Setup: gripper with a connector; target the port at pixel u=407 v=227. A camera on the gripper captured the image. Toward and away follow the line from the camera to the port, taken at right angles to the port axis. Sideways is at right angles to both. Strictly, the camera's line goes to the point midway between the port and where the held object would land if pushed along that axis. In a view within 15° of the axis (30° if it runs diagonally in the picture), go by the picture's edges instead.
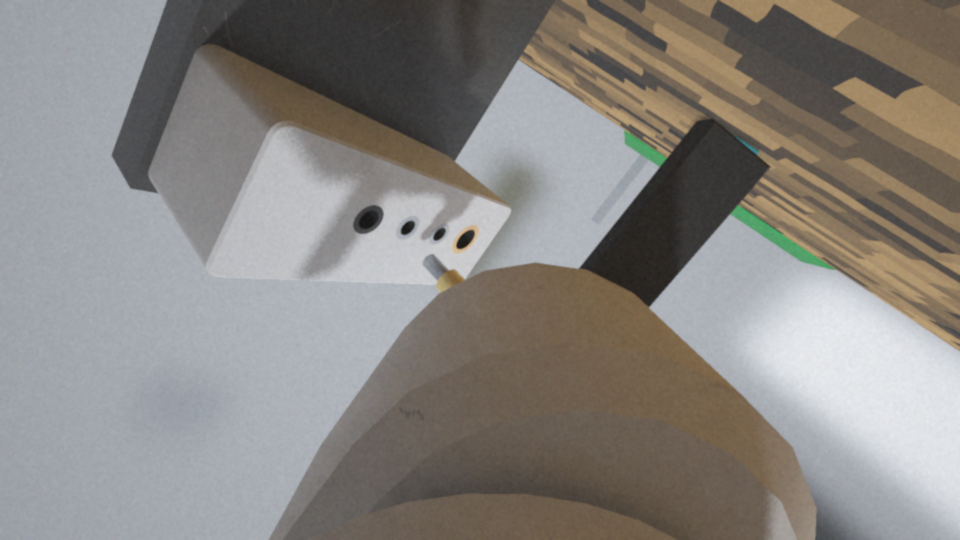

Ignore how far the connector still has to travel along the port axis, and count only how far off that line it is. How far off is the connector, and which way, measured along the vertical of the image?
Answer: 2.7 mm toward the bottom
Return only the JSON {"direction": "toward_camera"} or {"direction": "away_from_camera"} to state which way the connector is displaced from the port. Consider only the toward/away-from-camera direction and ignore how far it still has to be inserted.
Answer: {"direction": "away_from_camera"}
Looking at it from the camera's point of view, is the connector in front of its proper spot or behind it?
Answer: behind
